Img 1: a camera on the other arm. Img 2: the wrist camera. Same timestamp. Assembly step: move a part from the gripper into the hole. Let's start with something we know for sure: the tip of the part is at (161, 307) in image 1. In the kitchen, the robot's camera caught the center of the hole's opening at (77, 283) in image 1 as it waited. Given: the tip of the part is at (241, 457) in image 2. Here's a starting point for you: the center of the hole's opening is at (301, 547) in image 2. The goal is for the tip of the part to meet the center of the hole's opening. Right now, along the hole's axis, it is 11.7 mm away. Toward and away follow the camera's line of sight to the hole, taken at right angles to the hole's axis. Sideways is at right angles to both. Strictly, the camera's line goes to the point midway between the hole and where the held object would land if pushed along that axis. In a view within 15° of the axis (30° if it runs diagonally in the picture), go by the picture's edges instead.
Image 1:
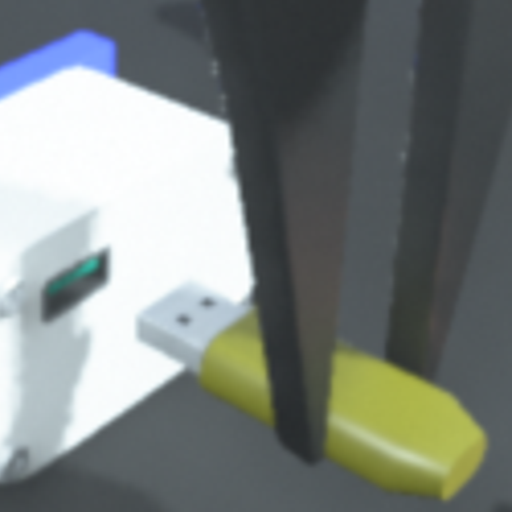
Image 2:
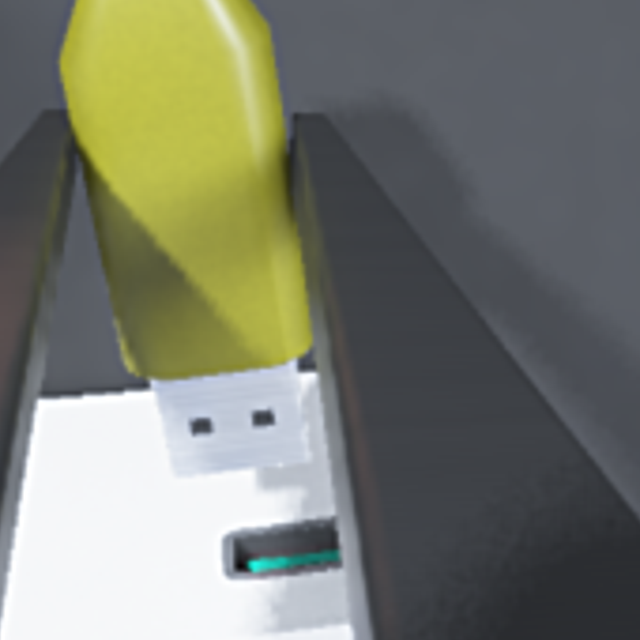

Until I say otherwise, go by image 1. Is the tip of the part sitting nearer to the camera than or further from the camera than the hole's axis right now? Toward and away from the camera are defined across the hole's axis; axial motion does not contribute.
further

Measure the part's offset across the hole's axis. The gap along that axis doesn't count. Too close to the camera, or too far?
Too far.

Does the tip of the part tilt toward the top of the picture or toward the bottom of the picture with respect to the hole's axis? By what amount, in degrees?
1° up

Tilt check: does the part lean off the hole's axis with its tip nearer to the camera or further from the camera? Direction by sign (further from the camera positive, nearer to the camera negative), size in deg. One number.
-3

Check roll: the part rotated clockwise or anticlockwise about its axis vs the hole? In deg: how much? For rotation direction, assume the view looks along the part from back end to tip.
1° clockwise

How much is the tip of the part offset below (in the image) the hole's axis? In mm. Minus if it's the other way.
-2.3

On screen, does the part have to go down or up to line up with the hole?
Down
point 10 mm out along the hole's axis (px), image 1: (131, 311)
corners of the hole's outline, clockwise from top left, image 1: (46, 286), (107, 250), (107, 280), (46, 318)
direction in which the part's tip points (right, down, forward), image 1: [-0.74, -0.32, 0.60]
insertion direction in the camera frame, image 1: [-0.72, -0.29, 0.63]
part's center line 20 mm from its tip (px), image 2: (205, 269)
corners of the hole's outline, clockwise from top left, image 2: (232, 537), (366, 520), (373, 556), (234, 574)
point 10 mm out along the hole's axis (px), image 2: (291, 470)
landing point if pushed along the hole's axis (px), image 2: (255, 548)
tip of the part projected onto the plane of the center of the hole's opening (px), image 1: (97, 275)
